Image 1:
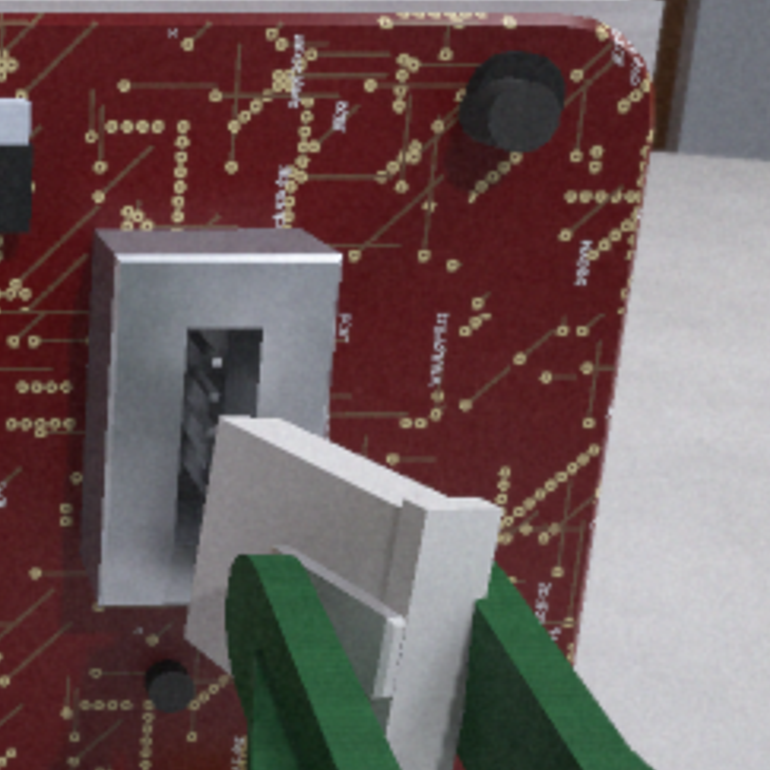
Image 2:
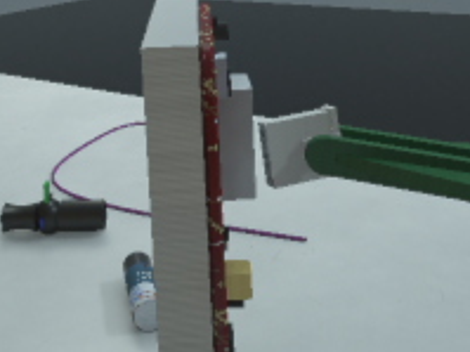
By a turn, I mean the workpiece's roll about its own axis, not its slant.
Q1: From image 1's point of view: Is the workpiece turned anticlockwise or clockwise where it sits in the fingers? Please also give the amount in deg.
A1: 7° clockwise
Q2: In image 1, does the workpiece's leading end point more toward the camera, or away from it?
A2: Away
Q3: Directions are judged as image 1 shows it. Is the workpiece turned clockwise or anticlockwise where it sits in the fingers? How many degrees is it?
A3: 7° clockwise
